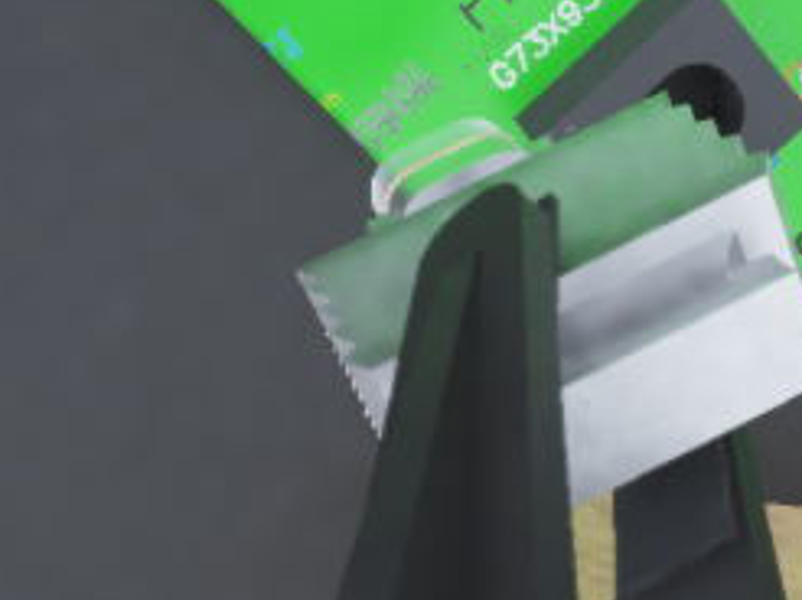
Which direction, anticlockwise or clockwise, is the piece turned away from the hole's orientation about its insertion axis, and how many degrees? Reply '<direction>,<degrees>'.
clockwise,20
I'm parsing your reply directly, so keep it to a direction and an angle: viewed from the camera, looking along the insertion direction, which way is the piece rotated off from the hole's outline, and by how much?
clockwise 20°
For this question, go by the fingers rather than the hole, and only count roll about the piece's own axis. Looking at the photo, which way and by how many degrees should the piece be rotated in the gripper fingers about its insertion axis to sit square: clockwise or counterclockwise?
counterclockwise, 21°
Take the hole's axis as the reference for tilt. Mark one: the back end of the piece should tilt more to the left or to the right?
left
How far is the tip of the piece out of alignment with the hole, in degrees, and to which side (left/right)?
5 degrees, left
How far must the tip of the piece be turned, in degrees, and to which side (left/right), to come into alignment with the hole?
5 degrees, right
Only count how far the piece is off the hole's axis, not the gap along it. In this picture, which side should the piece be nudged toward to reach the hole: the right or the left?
It should be nudged toward the right.
